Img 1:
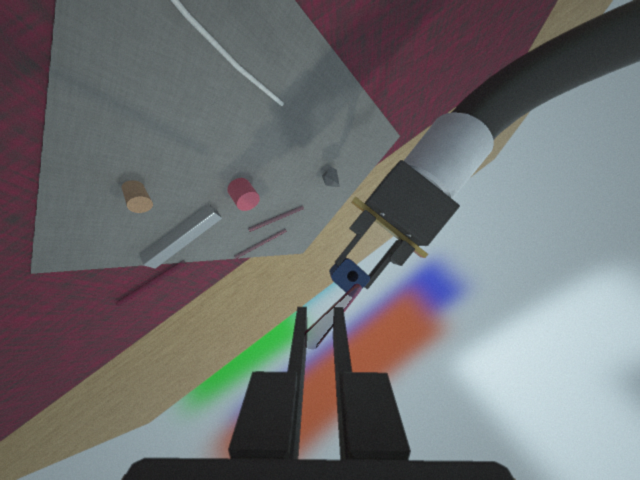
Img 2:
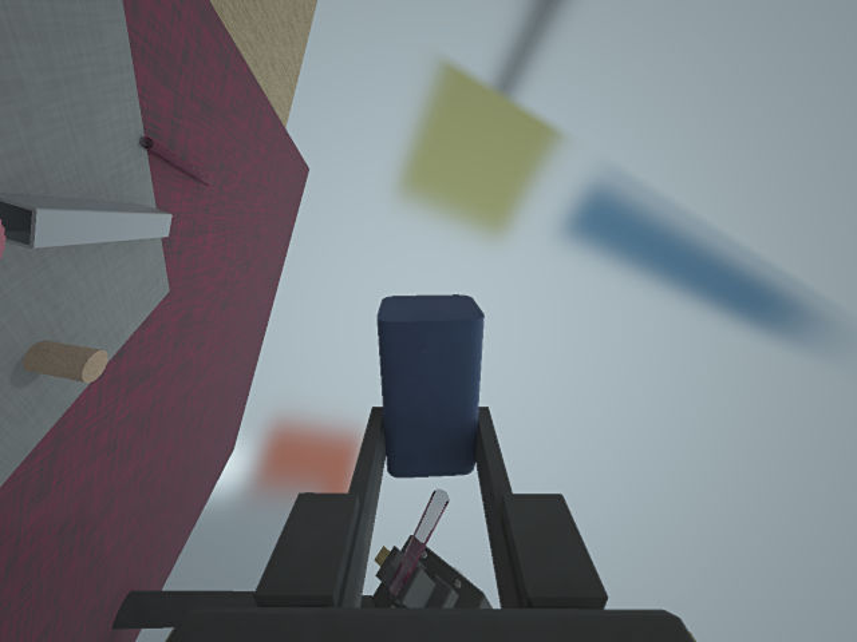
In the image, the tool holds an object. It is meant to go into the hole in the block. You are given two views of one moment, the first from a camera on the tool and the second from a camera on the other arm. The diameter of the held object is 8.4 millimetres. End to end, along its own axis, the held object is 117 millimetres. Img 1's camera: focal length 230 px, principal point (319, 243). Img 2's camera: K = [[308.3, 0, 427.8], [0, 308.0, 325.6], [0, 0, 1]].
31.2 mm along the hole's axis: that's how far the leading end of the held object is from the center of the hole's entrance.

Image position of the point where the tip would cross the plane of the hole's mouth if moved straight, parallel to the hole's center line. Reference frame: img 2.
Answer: (441, 443)
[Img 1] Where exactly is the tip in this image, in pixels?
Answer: (357, 288)
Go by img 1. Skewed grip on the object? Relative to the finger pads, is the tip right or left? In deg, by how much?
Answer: Right, 19 deg
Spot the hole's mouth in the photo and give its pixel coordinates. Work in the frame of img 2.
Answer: (431, 453)
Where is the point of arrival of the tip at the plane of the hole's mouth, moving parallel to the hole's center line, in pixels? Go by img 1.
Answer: (352, 282)
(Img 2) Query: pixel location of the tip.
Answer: (440, 498)
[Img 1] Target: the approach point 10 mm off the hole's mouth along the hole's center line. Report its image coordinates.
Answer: (354, 277)
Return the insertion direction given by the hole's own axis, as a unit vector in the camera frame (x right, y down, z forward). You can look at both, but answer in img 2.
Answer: [0.00, -0.94, -0.35]
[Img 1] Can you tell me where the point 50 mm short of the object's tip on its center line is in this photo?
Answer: (345, 301)
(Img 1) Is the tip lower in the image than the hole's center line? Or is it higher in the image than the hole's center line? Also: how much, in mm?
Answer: Lower, 7 mm
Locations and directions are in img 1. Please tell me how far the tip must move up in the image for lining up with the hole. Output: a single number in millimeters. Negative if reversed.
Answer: 7
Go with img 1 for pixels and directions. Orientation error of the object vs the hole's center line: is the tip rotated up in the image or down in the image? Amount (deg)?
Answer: Up, 1 deg
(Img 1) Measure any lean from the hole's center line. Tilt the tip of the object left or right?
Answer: Left
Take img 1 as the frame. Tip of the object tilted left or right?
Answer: Right
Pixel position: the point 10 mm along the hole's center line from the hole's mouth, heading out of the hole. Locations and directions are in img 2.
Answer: (431, 472)
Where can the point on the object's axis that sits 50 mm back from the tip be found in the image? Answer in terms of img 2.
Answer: (417, 544)
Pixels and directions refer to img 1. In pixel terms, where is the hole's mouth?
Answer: (352, 276)
